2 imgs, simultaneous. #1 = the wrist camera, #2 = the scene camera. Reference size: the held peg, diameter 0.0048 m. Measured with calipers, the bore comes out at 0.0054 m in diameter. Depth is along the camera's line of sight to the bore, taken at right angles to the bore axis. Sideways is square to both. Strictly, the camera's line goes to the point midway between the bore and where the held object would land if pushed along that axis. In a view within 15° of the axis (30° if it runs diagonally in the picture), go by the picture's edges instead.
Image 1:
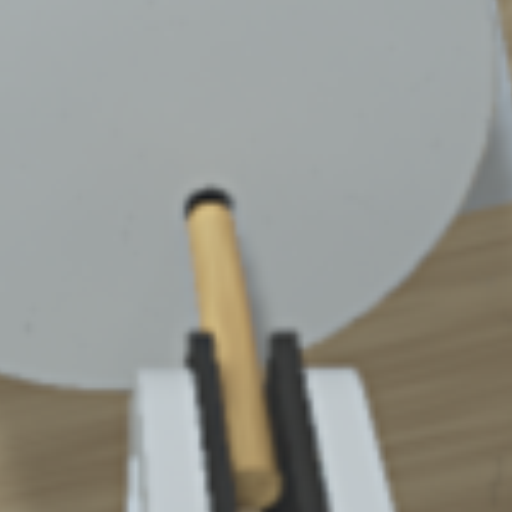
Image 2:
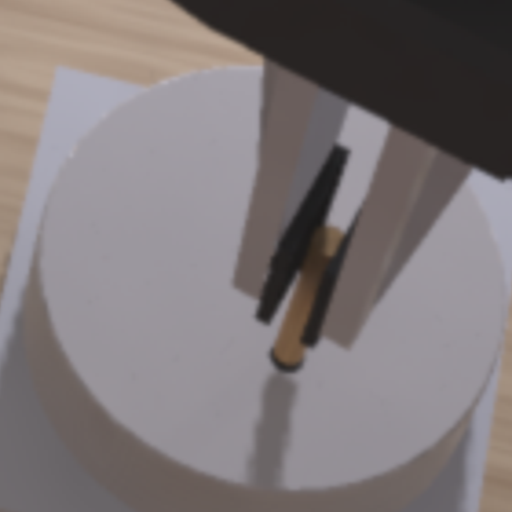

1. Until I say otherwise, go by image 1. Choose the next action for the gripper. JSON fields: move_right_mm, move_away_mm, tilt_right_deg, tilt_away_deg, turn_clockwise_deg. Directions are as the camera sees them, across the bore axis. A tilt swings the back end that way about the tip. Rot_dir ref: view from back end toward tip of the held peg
{"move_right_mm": 0.1, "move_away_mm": 0.0, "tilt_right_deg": 0, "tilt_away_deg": 0, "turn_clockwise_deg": 0}
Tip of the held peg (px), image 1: (210,223)
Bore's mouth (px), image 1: (209,209)
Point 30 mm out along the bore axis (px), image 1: (240,406)
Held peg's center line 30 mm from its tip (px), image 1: (241,425)
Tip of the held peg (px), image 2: (289,349)
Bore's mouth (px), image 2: (287,356)
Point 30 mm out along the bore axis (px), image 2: (319,271)
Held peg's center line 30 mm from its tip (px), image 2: (321,263)
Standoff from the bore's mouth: 3 mm
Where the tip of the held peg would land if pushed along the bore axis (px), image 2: (286,356)
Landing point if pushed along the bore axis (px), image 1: (208,209)
